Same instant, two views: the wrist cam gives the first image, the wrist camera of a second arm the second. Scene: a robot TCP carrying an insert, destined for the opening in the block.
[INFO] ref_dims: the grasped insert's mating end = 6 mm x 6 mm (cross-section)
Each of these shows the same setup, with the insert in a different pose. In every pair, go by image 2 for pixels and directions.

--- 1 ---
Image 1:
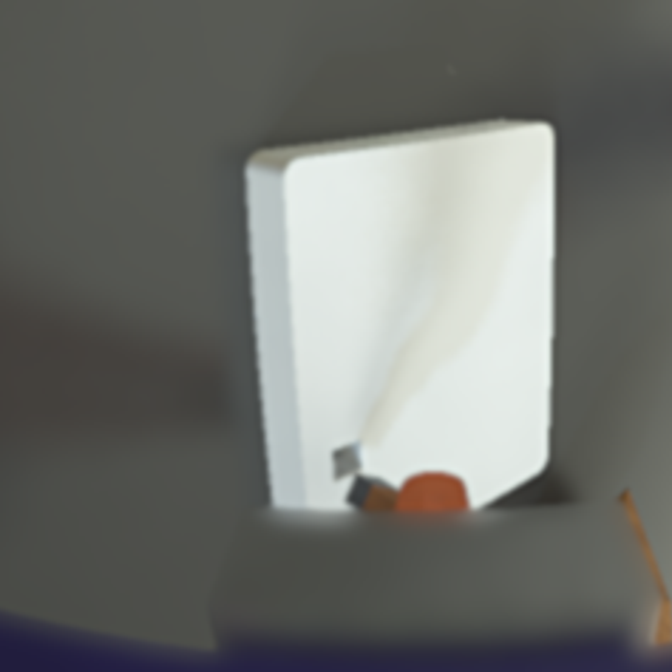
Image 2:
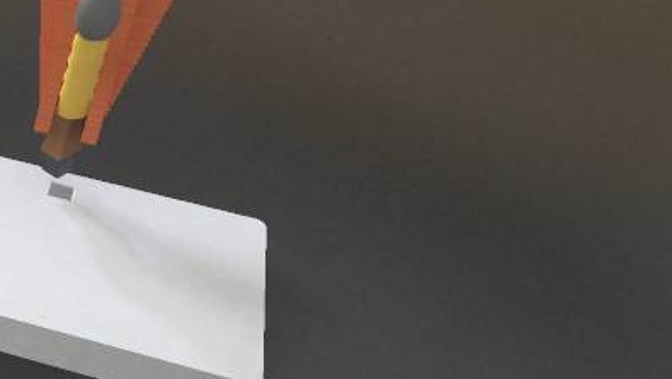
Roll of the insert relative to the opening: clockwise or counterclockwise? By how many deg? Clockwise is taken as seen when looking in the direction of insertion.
30° clockwise
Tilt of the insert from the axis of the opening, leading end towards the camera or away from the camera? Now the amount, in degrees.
1° towards
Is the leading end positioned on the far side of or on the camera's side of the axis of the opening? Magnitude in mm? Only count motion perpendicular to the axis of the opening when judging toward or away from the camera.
2 mm to the far side
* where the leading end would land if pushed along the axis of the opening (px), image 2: (51, 185)

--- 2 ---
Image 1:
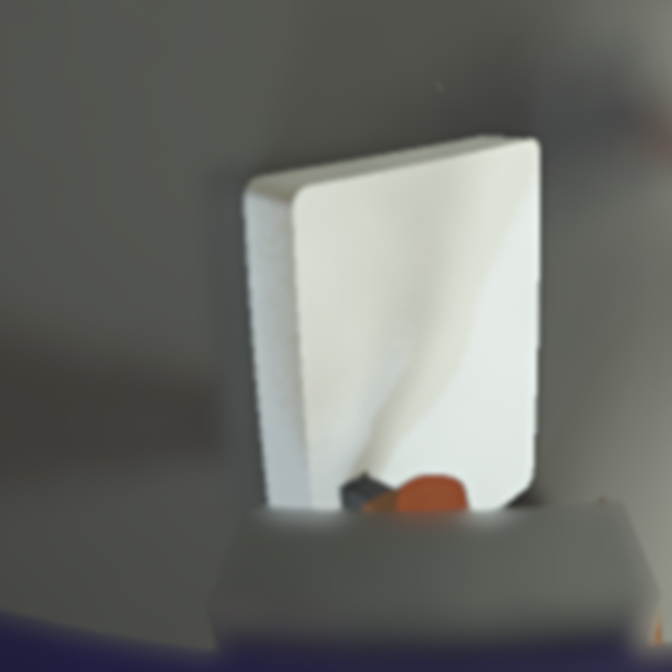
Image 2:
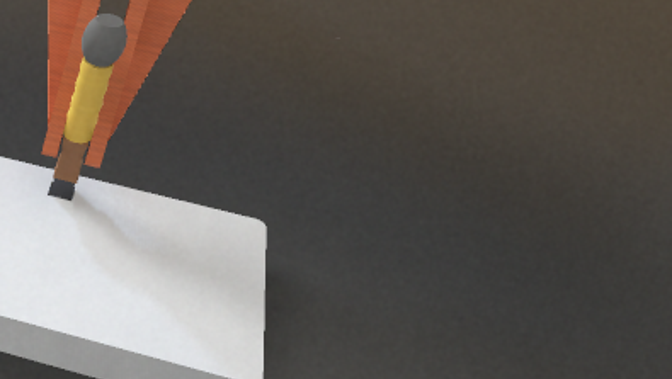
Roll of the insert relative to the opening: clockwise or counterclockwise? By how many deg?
0°
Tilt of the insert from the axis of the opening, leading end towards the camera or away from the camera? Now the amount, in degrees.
0°
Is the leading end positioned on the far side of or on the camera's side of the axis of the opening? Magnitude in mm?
0 mm
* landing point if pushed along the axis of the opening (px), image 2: (61, 191)

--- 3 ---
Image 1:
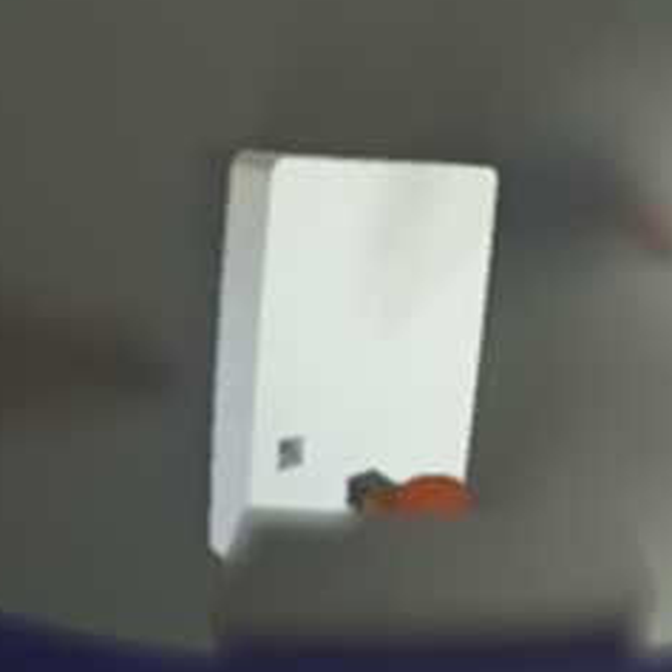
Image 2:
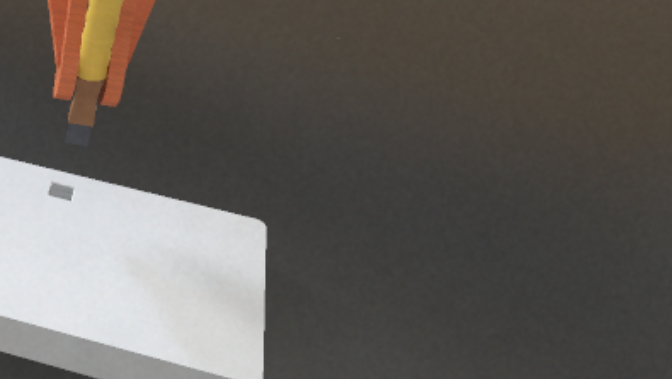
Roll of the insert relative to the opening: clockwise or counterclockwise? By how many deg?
3° counterclockwise
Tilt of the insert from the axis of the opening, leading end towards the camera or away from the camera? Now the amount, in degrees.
5° towards
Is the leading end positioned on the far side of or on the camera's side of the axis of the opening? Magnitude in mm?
0 mm
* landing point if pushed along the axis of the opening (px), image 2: (62, 191)

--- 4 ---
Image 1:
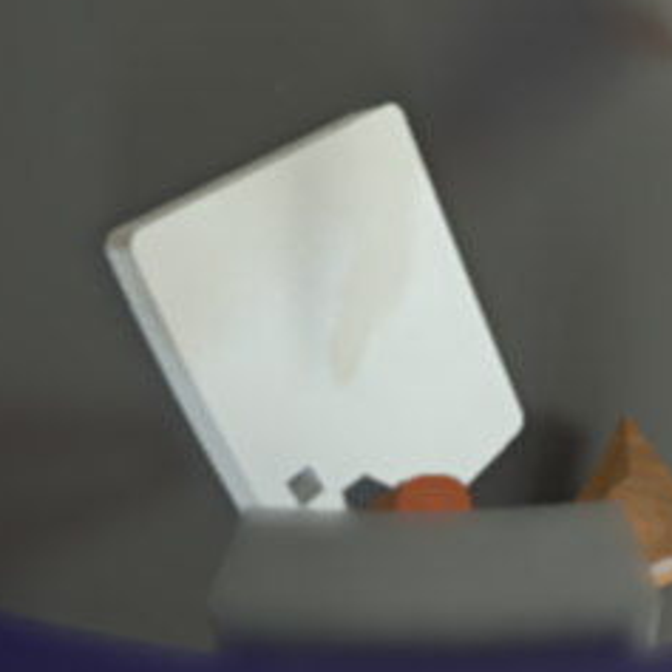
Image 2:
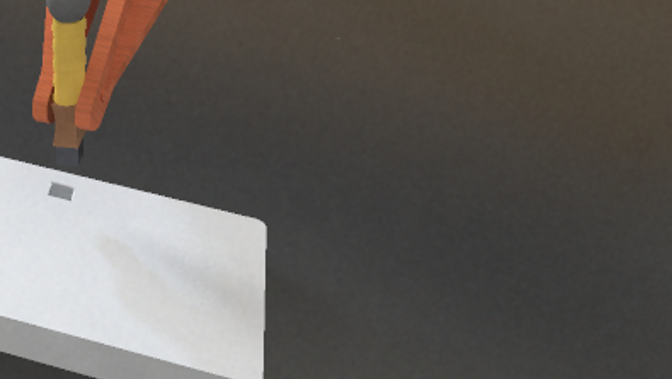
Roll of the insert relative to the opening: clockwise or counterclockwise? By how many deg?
6° clockwise
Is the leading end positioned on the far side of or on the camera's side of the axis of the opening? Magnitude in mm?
2 mm to the camera's side
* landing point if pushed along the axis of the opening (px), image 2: (60, 194)

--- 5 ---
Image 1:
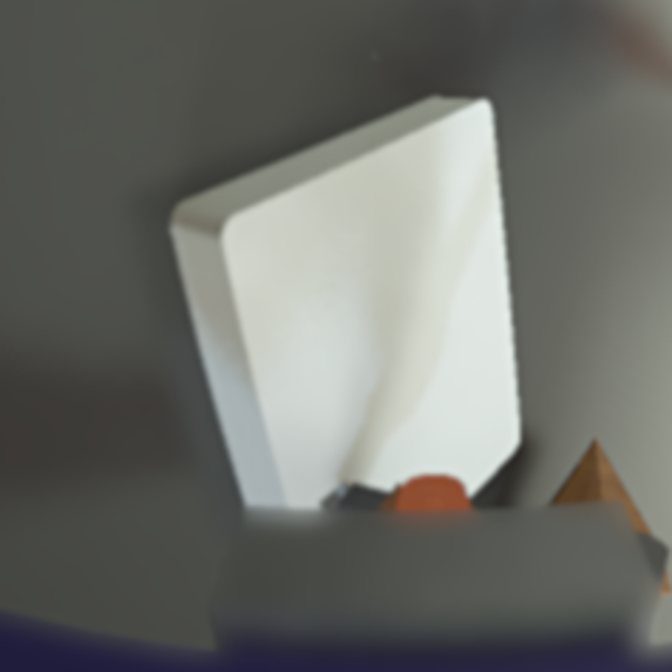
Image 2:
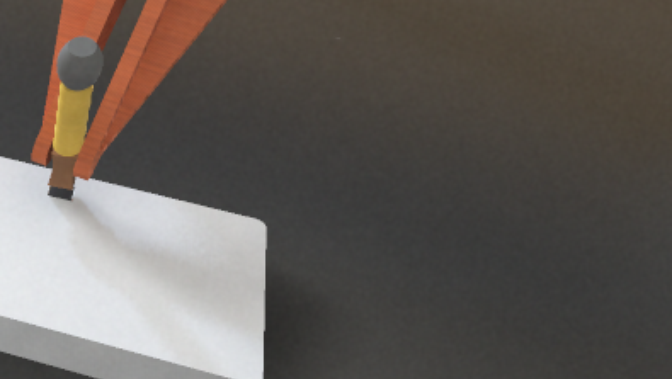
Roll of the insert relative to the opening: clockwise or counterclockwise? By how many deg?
1° clockwise
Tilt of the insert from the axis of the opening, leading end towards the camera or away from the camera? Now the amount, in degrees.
14° away
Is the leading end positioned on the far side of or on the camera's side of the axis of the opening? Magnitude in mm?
1 mm to the camera's side
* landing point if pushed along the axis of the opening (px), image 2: (60, 193)
